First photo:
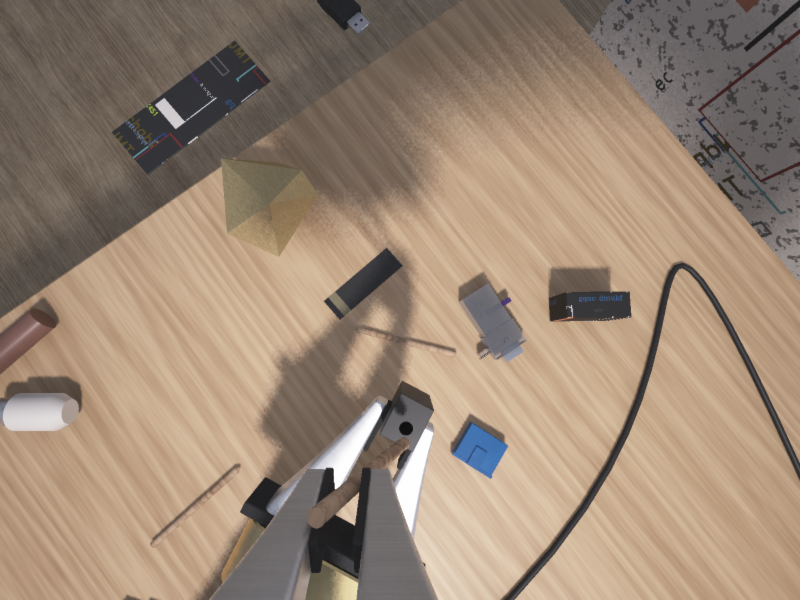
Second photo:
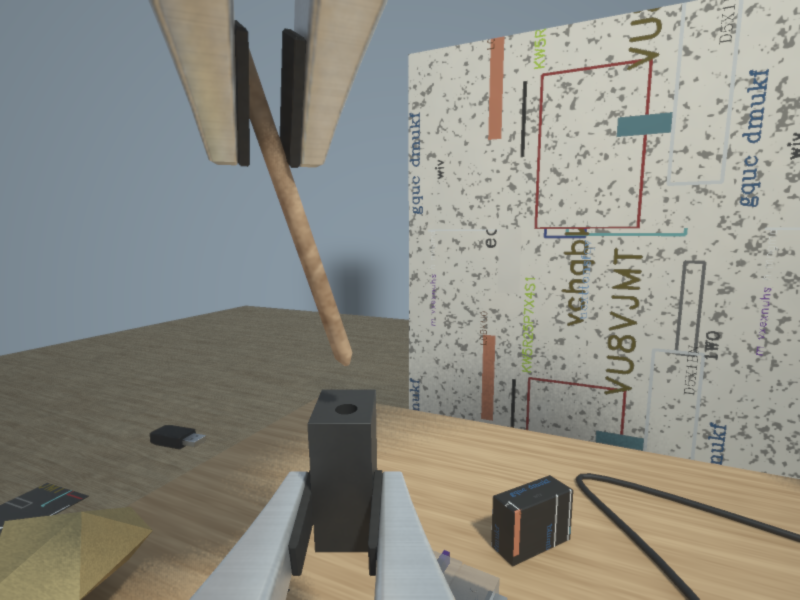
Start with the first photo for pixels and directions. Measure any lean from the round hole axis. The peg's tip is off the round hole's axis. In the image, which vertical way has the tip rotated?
Down
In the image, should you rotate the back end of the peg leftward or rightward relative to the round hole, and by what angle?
Rightward, 15.8°
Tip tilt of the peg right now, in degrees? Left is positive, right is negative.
-15.8°
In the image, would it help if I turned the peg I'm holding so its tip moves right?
No
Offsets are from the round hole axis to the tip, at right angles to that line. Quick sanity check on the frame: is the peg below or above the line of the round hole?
Below
